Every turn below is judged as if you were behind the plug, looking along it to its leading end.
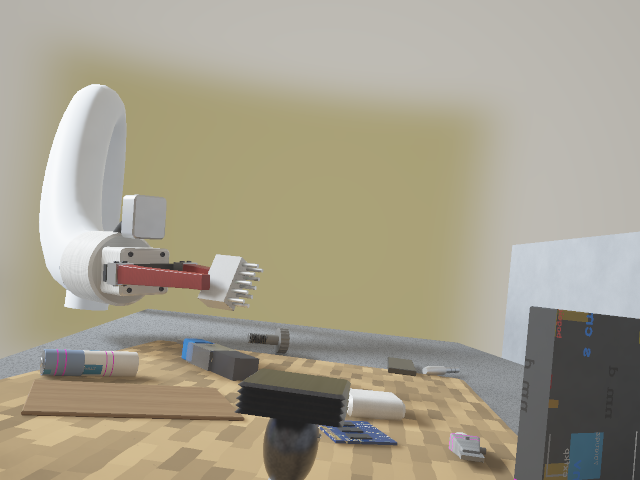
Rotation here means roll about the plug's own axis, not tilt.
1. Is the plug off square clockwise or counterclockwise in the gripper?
Counterclockwise

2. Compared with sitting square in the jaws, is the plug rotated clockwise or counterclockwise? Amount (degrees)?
Counterclockwise, 31°
